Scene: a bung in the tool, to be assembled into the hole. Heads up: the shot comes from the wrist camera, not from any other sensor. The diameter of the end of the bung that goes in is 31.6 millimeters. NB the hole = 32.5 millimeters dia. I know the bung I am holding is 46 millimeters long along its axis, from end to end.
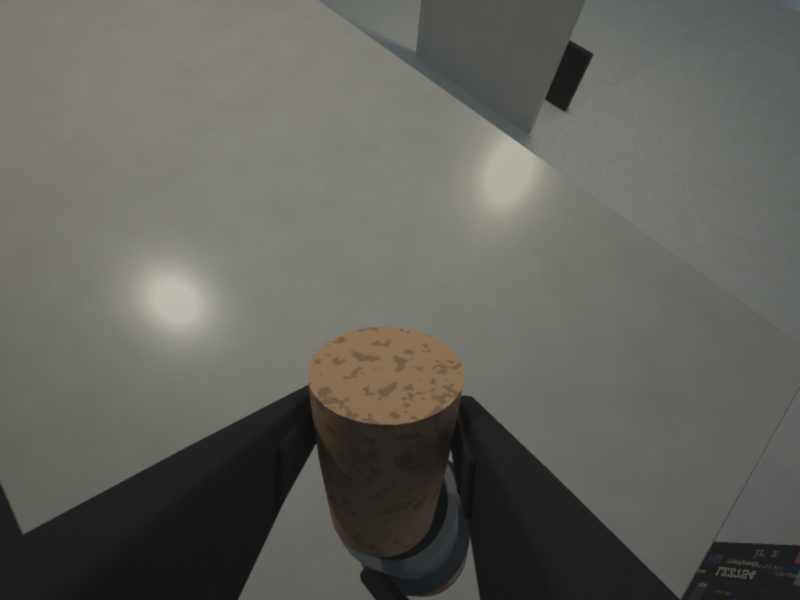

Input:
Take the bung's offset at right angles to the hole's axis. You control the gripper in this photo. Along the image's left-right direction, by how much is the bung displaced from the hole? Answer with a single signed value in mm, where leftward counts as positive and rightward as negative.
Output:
+1.3 mm
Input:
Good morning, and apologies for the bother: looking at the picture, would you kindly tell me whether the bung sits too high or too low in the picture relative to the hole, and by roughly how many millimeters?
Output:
Too low, by 4.3 mm
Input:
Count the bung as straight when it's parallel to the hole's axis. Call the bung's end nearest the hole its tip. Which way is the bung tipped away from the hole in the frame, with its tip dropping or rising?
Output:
dropping
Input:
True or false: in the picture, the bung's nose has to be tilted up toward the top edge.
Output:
True
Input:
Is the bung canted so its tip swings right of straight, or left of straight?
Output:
Left
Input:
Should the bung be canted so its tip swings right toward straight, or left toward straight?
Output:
Right
